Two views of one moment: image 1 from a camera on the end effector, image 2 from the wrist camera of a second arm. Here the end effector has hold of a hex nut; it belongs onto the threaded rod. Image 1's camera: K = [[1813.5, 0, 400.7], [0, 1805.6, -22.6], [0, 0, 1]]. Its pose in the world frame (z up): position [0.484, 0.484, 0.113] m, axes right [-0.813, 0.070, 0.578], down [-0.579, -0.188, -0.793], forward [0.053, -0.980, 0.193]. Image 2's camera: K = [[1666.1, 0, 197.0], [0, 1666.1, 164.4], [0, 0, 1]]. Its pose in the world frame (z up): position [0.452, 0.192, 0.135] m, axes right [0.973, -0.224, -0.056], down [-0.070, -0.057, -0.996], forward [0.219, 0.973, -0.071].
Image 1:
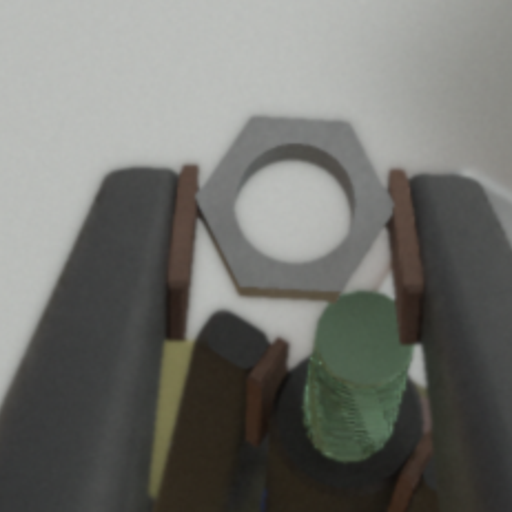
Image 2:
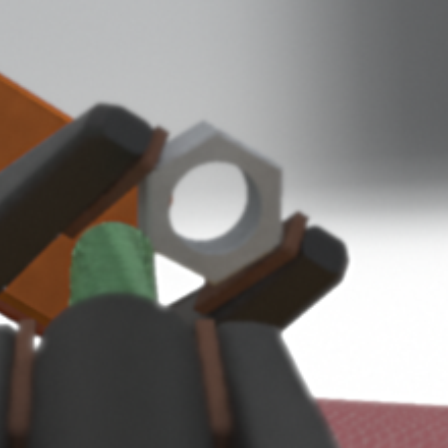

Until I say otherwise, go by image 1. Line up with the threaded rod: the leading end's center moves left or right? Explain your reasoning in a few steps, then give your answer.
Leading end at (292,217), threaded rod at (365,336)
Gap along the axis ≈ 1.5 mm
Pushed straight on, it lands at (291,224)
Its miss has a component of 88.3 px left
Scale that way ≈ 13.05 px/mm
Offset = 88.3 / 13.05 = 6.8 mm
=> Right

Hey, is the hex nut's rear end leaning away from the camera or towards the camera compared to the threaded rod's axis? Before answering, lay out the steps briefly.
If it were straight, the hex nut would be seen about 22° from end-on
It's seen about 10° from end-on
Its rear end leans 22 - 10 = 12° towards the camera, so its leading end points away from the camera
=> Towards

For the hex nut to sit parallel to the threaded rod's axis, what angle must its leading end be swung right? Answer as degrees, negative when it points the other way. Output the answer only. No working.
2

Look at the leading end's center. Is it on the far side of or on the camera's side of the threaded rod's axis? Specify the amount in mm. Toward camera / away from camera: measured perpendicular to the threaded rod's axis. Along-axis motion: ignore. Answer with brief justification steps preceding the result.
Leading end at (292,217), threaded rod at (365,336)
Gap along the axis ≈ 1.5 mm
Pushed straight on, it lands at (291,224)
Its miss has a component of 101.2 px away from the camera
Scale that way ≈ 12.39 px/mm
Offset = 101.2 / 12.39 = 8.2 mm
=> 8.2 mm to the far side
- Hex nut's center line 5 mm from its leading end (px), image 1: (294,206)
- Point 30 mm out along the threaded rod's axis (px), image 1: (397,183)
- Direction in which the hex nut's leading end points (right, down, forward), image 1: [-0.10, 0.30, 0.95]
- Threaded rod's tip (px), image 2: (113,259)
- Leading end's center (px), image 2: (216,208)
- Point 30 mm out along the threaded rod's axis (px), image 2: (108,154)
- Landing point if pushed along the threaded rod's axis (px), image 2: (217,214)
